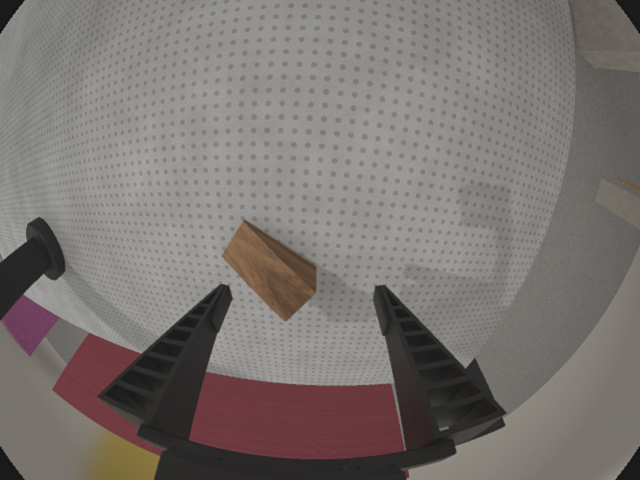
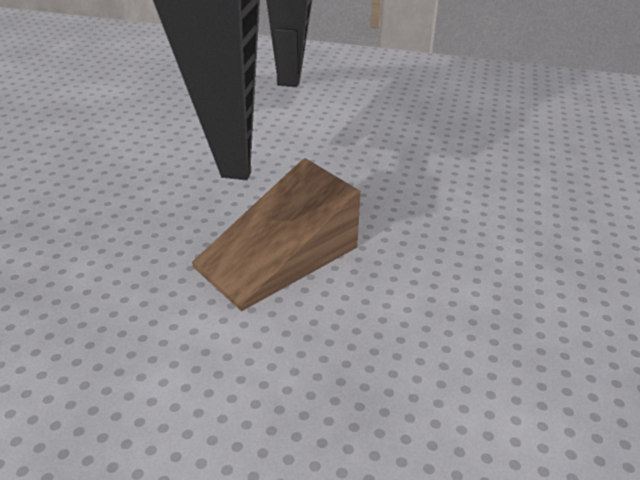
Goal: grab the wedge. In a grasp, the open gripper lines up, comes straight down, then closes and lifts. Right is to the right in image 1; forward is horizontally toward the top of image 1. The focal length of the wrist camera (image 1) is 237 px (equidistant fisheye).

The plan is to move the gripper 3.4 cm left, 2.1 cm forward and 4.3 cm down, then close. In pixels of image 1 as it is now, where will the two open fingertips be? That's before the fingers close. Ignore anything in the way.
(202, 227) and (313, 225)

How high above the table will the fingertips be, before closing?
0.7 cm

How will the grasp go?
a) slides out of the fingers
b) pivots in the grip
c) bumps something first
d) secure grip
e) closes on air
a
